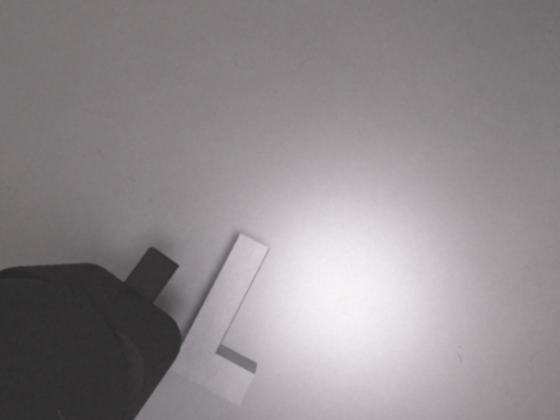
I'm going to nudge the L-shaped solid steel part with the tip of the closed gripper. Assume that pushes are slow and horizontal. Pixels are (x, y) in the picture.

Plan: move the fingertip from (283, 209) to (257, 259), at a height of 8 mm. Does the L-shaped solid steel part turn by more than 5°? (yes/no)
no
